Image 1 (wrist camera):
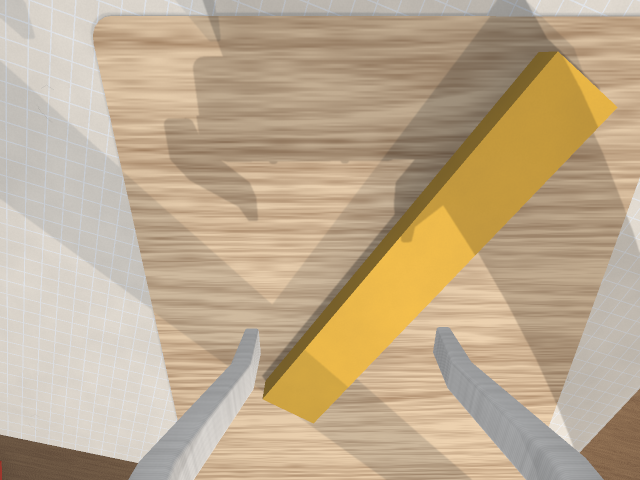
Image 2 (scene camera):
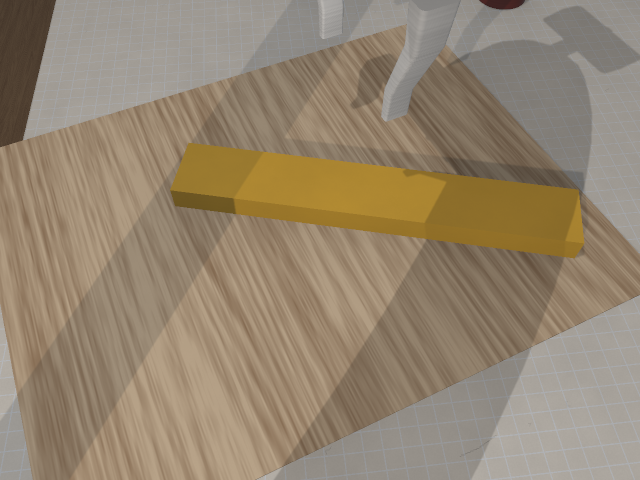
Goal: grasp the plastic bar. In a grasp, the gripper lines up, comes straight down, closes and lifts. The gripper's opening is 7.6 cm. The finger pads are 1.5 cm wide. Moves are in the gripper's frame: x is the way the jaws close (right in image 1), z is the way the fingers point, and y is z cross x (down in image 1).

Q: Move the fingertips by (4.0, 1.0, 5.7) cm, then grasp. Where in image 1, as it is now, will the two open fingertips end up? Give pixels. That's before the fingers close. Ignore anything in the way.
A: (342, 289) and (473, 288)

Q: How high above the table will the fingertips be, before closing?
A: 2.4 cm

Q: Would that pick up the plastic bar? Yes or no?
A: No
